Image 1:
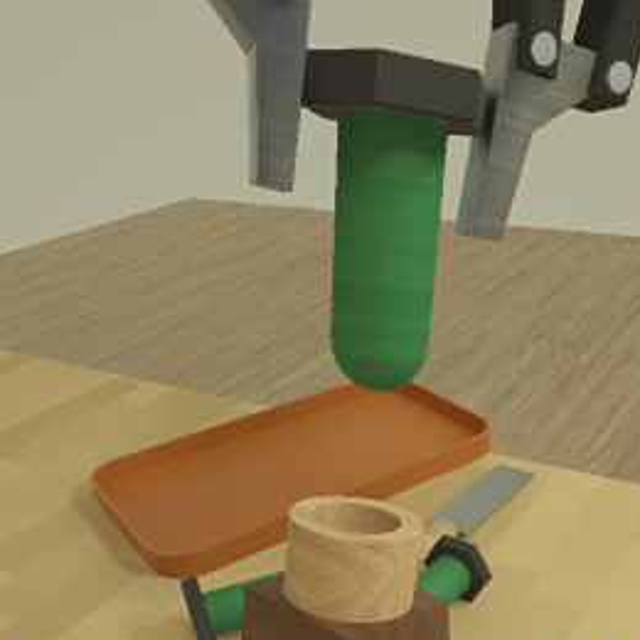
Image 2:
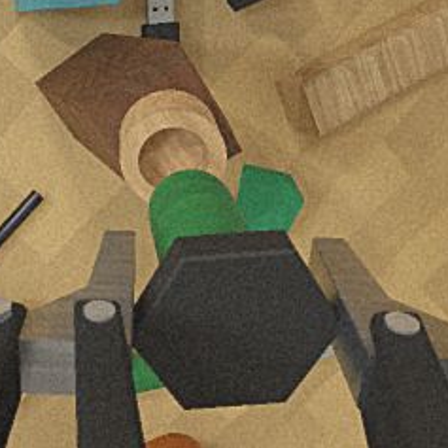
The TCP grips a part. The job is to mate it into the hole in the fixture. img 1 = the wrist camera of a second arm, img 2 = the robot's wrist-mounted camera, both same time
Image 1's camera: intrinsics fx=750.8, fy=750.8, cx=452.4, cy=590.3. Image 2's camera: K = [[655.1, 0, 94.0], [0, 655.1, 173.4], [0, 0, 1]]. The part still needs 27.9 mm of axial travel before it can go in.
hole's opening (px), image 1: (357, 517)
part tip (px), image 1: (376, 389)
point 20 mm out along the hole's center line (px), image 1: (367, 425)
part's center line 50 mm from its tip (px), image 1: (395, 86)
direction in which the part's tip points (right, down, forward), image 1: [-0.11, 0.90, 0.43]
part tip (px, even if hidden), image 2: (184, 193)
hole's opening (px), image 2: (173, 160)
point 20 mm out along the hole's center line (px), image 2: (180, 192)
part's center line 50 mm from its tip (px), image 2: (234, 327)
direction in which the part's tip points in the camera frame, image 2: [-0.03, -0.40, 0.92]
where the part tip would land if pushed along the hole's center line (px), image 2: (173, 148)
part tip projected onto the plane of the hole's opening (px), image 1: (361, 523)
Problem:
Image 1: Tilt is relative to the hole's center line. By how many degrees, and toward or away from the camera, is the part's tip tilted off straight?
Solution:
2 degrees, away from the camera.
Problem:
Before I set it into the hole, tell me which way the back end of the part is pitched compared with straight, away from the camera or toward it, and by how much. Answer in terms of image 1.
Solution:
Toward the camera by 2°
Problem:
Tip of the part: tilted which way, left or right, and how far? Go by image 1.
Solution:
3° to the right
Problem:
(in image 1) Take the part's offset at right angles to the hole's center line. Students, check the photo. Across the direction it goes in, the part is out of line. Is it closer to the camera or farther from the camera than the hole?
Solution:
Closer
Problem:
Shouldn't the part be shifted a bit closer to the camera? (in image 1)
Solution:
No
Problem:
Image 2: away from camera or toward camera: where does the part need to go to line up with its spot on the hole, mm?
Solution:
away from camera, 3.3 mm
